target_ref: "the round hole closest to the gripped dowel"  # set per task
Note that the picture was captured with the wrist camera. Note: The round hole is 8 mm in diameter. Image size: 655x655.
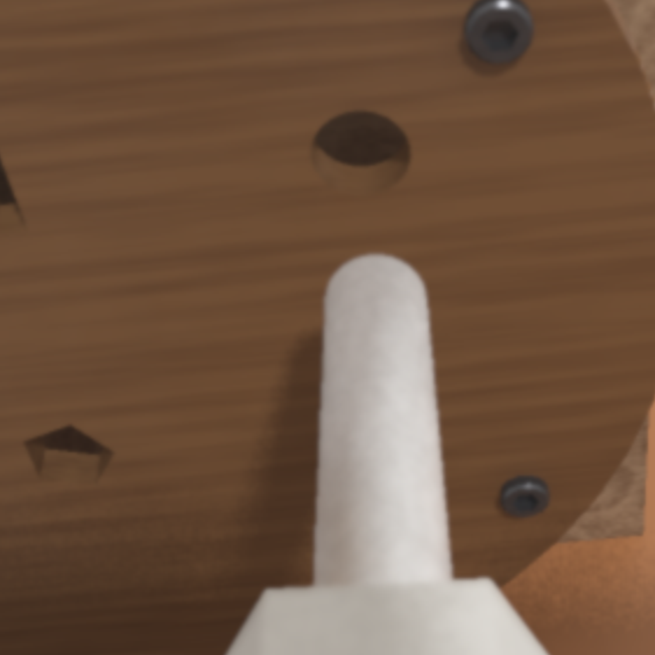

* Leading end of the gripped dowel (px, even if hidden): (375, 297)
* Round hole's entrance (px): (361, 154)
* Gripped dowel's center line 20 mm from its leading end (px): (379, 439)
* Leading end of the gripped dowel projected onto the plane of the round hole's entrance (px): (372, 189)
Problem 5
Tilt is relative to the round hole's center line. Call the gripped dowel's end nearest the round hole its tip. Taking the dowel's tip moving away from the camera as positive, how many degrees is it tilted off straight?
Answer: 13°
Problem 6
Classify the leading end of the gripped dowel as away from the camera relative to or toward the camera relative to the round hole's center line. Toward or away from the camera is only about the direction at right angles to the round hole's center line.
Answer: Away
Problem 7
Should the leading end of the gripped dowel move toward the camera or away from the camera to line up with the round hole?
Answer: Toward
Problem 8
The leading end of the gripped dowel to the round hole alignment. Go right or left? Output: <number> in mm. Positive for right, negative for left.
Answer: -0.8
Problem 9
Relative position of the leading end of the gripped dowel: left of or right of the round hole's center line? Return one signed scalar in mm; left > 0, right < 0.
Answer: -0.8
